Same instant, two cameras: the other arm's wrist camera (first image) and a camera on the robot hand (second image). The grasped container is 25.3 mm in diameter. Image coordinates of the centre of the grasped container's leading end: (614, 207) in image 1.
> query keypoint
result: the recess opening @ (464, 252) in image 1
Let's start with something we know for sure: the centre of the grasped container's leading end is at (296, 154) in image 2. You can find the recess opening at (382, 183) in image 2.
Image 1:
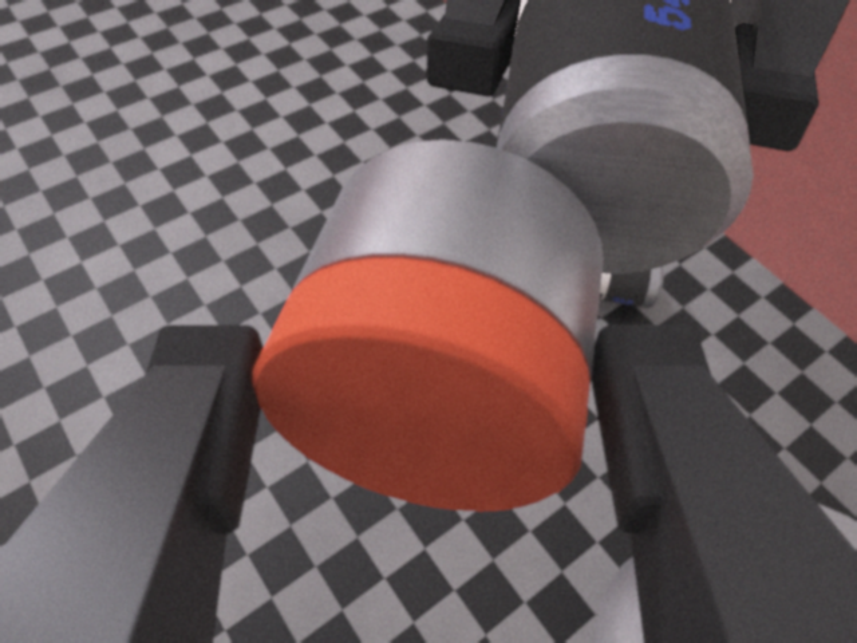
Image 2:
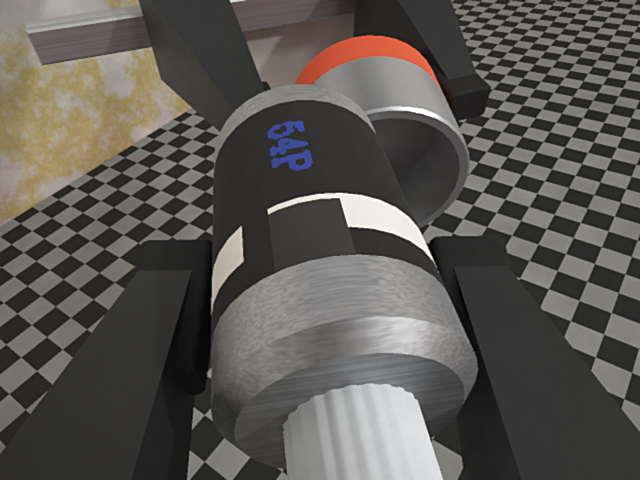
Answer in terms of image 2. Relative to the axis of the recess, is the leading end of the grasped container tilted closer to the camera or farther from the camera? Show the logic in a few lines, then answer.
Leading end at (296, 154)
30 mm back along its center line: (326, 299)
If it were straight, that would be at (310, 315)
The difference has a component of 11.8 px closer to the camera
At about 4.91 px/mm, that's 11.8 / 4.91 = 2.4 mm
Its rear end leans asin(2.4 / 30) = 5° that way, so its leading end points farther from the camera
Final answer: Farther
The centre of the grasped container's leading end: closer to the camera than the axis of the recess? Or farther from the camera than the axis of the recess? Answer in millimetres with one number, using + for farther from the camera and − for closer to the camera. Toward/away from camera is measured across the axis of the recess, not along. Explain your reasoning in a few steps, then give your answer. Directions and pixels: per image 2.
Image 2: leading end at (296, 154), recess at (382, 183)
Image 1: leading end at (614, 207), recess at (464, 252)
Let g be the gap along the axis, d the offset away from image 2's camera, and s the offset to the right in image 2
s ≈ -13.2 mm
In image 2 it looks -7.9 mm out along the axis: 0.69 g + 0.72 d + 0.08 s = -7.9
In image 1 it looks 8.4 mm out along the axis: 0.72 g - 0.69 d = 8.4
Solving: g = 1.3 mm, d = -10.8 mm
Final answer: -10.8
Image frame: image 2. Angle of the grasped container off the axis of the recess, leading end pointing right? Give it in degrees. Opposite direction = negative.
-4
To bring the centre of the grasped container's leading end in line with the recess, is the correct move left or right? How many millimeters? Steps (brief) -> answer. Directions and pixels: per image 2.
Leading end at (296, 154), recess at (382, 183)
Gap along the axis ≈ 1.3 mm
Pushed straight in, it lands at (295, 149)
Its miss has a component of 79.5 px left
Scale that way ≈ 6.01 px/mm
Offset = 79.5 / 6.01 = 13.2 mm
Final answer: Right, 13.2 mm
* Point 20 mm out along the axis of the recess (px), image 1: (495, 145)
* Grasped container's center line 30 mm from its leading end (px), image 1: (619, 31)
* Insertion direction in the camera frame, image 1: [-0.24, 0.76, -0.60]
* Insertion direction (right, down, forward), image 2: [-0.09, -0.74, 0.66]
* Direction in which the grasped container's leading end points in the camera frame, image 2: [-0.15, -0.67, 0.72]
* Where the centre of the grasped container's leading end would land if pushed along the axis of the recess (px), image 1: (613, 216)
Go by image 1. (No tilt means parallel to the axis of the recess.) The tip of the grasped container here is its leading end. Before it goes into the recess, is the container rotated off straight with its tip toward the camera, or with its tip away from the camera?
It's rotated with its tip away from the camera.
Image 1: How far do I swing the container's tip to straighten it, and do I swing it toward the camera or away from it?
5°, toward the camera
